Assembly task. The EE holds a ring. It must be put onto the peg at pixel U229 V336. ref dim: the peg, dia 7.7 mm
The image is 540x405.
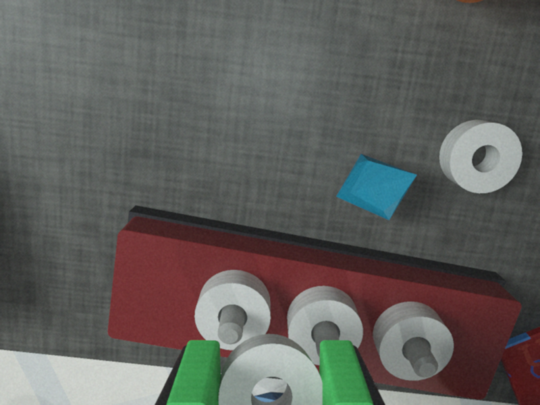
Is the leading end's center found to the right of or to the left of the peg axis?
right
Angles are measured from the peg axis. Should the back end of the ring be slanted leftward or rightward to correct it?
It should be slanted leftward.
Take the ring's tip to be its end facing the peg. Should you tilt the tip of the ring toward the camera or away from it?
toward
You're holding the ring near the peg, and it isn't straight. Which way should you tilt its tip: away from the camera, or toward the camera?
toward
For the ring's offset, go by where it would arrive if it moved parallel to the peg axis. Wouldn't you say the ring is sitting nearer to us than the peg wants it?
Yes
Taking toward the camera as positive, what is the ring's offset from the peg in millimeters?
2 mm
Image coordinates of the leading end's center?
(268, 382)
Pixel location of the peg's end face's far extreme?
(229, 343)
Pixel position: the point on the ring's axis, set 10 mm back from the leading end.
(271, 397)
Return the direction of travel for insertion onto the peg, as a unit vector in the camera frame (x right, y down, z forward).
[0.00, -0.28, 0.96]
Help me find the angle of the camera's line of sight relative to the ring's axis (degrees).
19.3
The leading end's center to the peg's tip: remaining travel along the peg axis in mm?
22 mm
